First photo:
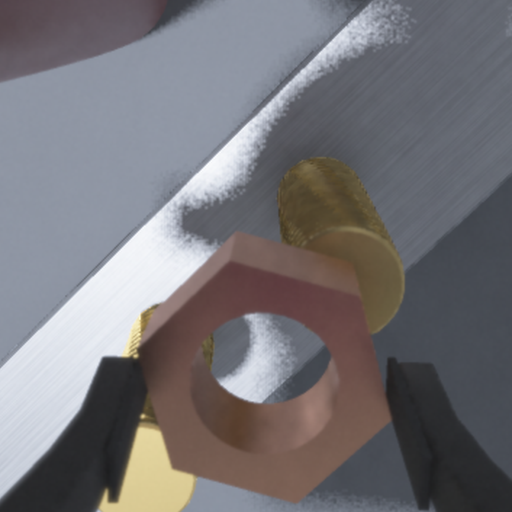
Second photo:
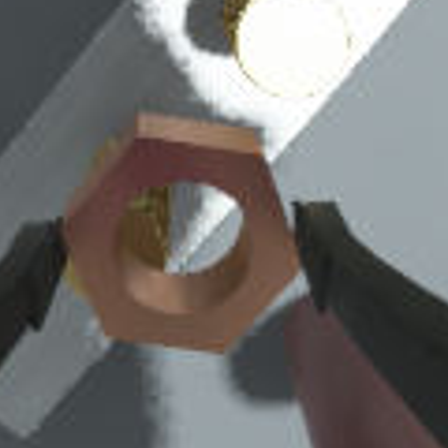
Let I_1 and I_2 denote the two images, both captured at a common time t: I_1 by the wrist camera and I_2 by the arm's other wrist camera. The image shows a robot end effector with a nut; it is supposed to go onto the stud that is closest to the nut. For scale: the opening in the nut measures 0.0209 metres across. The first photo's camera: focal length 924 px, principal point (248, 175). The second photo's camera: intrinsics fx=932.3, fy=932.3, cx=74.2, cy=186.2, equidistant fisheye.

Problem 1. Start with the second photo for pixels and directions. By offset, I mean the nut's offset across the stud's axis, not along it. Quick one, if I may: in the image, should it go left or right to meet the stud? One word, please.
left
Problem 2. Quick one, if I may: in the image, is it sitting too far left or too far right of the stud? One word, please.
right
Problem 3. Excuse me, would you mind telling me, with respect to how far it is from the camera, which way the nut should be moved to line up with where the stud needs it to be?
Farther from the camera
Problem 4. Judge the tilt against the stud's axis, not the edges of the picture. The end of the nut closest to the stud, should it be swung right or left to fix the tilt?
It should be swung right.
